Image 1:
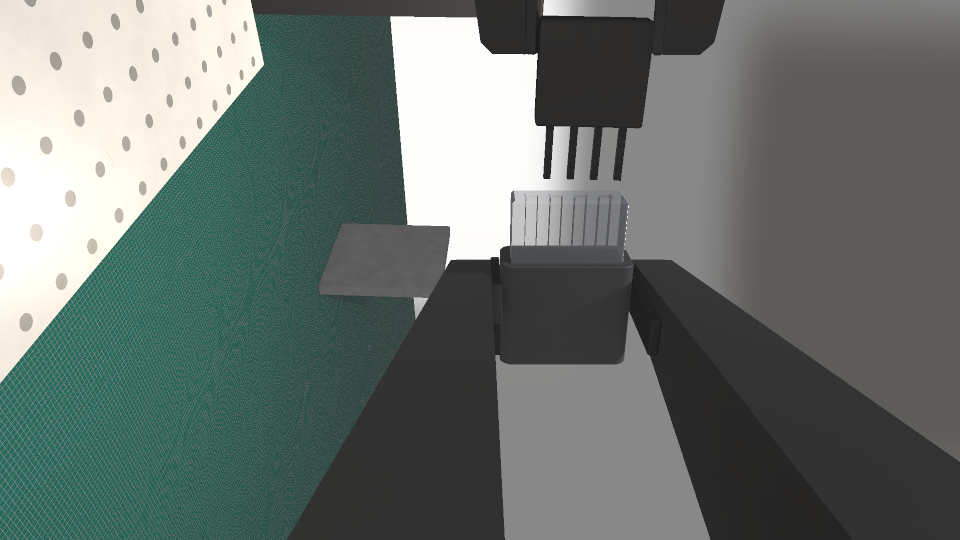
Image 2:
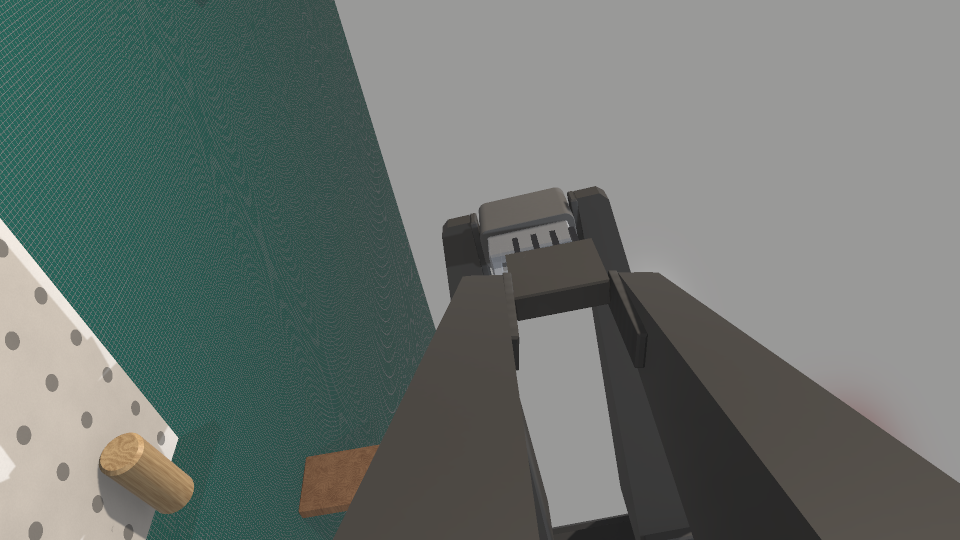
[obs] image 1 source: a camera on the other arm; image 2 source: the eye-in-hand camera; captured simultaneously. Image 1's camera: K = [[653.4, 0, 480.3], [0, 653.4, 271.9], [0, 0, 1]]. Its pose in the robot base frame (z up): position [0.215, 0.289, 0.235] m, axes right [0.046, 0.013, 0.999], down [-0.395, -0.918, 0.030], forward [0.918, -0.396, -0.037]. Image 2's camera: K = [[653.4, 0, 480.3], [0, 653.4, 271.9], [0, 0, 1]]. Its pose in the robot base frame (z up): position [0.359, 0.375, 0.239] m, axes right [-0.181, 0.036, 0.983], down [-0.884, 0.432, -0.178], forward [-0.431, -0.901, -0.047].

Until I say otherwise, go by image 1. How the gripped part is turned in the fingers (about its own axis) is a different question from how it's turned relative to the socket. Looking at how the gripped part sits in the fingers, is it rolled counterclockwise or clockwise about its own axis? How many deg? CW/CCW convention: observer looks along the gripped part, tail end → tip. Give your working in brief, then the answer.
Across its tip, its midline runs from [543, 177] to [620, 179]
Square in the fingers, that would run from [543, 175] to [620, 181]
So it's rolled about 10° counterclockwise
Answer: 10° counterclockwise
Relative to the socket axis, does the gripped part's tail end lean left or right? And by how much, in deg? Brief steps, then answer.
Tip at [581, 178]
20 mm back along its center line: [594, 38]
If it were straight, that would be at [590, 37]
The difference has a component of 3.9 px right
At about 7.38 px/mm, that's 3.9 / 7.38 = 0.5 mm
Its tail end leans asin(0.5 / 20) = 1° that way, so its tip points left
Answer: 1° right
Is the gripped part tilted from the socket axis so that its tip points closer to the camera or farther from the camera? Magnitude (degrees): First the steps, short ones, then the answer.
If it were straight, the gripped part would be seen about 75° from end-on
It's seen about 70° from end-on
Its tail end leans 75 - 70 = 5° closer to the camera, so its tip points farther from the camera
Answer: 5° farther
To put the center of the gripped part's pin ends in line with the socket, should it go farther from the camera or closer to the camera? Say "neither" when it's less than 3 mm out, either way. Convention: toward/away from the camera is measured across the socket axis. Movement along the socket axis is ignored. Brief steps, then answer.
Image 1: tip at [581, 178], socket at [568, 195]
Image 2: tip at [542, 234], socket at [534, 261]
Let g be the gap along the axis, d the offset away from image 1's camera, and s the offset to the right in image 1
s ≈ 1.8 mm
In image 1 it looks 2.6 mm out along the axis: 0.96 g + 0.28 d = 2.6
In image 2 it looks -4.3 mm out along the axis: 0.43 g - 0.89 d + 0.14 s = -4.3
Solving: g = 1.1 mm, d = 5.6 mm
Answer: closer
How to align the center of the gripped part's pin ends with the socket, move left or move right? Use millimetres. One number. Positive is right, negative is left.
-1.8
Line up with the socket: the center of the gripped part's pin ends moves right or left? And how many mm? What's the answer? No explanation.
1.8 mm left
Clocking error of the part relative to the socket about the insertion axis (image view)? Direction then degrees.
CW 2 deg
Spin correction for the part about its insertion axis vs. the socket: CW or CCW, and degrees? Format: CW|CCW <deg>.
CCW 2
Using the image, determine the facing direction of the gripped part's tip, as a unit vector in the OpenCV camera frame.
[-0.01, 0.88, 0.47]
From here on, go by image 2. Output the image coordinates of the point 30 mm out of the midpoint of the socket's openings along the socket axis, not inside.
[553, 345]
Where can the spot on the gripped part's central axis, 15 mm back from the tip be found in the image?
[555, 276]
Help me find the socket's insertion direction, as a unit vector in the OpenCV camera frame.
[-0.02, -0.43, 0.90]
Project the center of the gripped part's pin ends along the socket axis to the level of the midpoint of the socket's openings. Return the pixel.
[542, 232]
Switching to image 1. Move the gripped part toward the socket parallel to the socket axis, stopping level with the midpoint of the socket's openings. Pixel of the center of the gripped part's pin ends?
[581, 185]
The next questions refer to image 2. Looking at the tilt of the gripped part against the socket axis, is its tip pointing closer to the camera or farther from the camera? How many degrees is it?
5° closer
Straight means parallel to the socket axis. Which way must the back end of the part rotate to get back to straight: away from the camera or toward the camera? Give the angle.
Toward the camera, 5°
